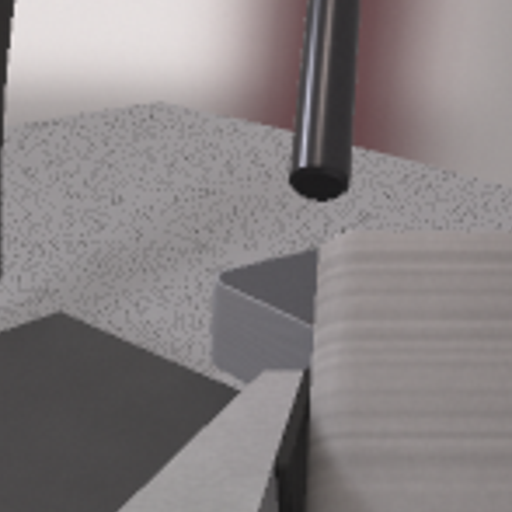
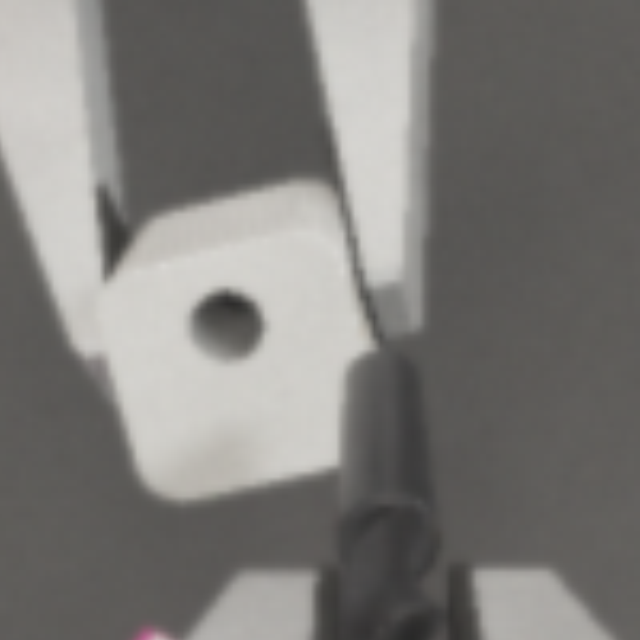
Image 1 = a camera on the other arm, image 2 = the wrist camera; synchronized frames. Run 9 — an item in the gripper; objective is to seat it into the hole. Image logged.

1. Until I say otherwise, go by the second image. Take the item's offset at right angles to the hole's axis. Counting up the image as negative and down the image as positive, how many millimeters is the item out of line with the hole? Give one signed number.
+2.3 mm
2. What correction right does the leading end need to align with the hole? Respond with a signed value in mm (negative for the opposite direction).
-16.2
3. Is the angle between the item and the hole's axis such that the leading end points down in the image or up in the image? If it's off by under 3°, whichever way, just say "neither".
neither
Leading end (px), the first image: (319, 187)
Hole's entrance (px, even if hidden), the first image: (441, 269)
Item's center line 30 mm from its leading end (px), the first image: (332, 18)
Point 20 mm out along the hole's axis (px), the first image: (440, 128)
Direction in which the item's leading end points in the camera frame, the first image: [0.00, 0.91, -0.43]
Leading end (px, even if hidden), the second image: (381, 385)
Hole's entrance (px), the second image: (226, 326)
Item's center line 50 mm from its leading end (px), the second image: (389, 577)
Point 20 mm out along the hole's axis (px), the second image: (210, 377)
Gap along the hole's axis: 15.3 mm
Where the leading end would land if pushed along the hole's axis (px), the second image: (380, 346)
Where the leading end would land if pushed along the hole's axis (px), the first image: (312, 294)
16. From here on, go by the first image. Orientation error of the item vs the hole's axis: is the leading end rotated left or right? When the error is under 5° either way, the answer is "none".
none
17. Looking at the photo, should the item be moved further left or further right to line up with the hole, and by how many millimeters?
Further right, 14.8 mm
